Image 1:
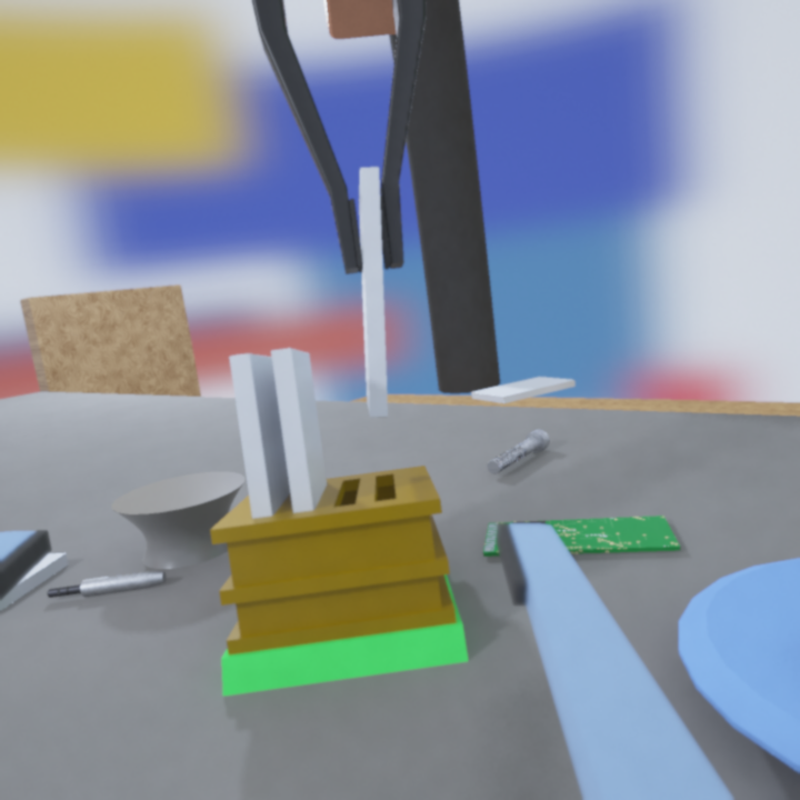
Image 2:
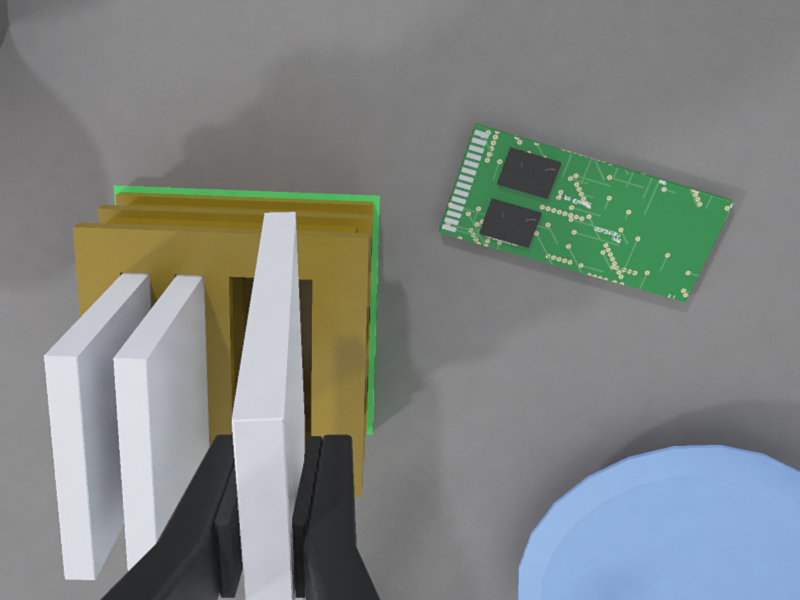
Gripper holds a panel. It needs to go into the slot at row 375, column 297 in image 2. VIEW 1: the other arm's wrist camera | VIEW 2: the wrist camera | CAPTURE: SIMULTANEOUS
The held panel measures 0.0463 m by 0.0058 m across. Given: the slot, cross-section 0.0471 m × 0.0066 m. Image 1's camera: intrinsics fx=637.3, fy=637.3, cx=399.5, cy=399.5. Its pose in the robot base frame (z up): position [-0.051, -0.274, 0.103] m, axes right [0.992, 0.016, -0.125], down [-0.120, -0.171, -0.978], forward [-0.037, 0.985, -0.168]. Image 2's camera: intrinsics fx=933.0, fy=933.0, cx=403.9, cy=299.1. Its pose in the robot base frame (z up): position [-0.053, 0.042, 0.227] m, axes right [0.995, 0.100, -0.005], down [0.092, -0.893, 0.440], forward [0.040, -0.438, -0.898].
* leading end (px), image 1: (376, 409)
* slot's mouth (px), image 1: (384, 486)
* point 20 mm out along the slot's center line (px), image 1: (377, 426)
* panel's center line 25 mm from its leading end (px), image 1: (373, 340)
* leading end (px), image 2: (285, 323)
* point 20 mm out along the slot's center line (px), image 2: (287, 413)
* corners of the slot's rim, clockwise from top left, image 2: (283, 278), (312, 279), (311, 465), (283, 465)
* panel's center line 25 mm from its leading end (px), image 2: (282, 380)
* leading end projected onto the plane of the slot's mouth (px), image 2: (298, 285)
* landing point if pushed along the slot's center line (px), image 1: (385, 475)
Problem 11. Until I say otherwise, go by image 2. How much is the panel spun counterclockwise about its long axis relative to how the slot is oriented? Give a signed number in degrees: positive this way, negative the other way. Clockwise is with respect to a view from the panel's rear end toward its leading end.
2
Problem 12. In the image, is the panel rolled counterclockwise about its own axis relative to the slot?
yes
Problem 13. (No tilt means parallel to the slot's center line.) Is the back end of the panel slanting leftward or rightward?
It slants rightward.
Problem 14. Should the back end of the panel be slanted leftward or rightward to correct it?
It should be slanted leftward.
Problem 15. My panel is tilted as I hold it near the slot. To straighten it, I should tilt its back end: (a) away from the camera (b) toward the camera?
b
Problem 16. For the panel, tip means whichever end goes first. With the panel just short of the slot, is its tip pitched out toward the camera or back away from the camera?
Out toward the camera
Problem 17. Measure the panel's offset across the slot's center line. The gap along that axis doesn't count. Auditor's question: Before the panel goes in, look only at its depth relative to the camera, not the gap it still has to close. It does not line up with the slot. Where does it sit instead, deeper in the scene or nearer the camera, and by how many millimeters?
Nearer the camera, 21.3 mm
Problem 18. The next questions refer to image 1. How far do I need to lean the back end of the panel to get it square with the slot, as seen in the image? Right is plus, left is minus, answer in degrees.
-5°
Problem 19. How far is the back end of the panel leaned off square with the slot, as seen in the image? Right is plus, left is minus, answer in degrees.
5°
